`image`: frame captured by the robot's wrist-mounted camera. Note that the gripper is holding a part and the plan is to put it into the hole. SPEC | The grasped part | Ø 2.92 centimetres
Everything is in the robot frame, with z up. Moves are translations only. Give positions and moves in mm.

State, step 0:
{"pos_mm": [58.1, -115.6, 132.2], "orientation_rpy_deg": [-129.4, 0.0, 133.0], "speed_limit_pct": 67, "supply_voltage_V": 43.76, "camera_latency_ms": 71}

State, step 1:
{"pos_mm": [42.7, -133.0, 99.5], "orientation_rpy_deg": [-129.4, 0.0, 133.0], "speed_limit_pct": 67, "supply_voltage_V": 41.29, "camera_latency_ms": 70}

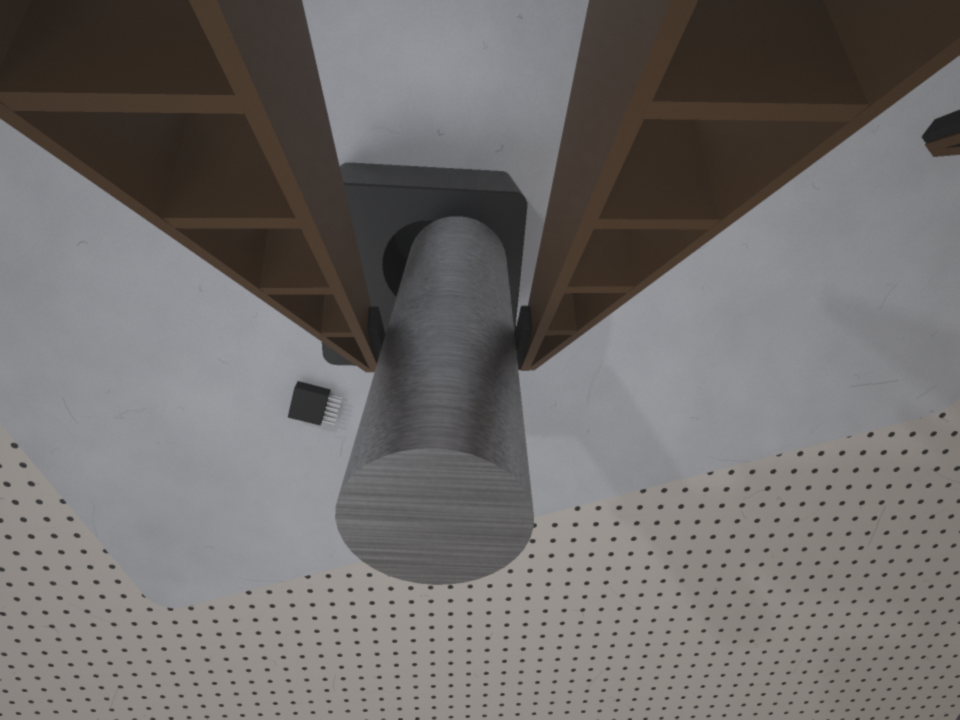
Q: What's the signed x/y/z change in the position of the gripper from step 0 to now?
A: [-15.4, -17.4, -32.7]
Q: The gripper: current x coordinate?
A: 42.7 mm
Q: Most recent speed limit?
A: 67%
